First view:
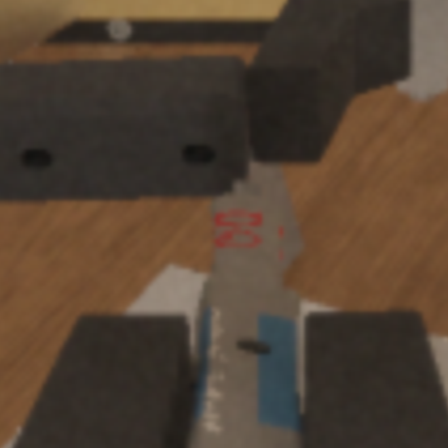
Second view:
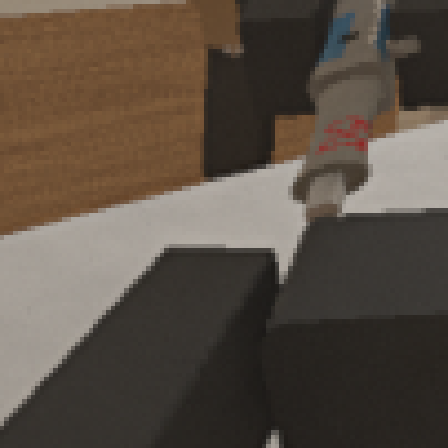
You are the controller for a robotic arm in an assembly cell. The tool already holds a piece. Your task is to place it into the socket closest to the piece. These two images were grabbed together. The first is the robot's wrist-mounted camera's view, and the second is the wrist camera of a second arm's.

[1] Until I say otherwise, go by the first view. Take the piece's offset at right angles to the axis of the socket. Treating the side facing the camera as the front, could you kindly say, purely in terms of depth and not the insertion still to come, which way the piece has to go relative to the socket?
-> Toward the back
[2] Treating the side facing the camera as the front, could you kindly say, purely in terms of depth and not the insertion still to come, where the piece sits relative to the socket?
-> In front of it
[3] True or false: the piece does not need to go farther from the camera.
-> False
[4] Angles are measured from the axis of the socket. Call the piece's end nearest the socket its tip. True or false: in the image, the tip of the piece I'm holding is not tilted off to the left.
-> False
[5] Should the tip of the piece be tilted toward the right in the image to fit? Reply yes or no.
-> yes
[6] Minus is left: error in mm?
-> 6.4 mm
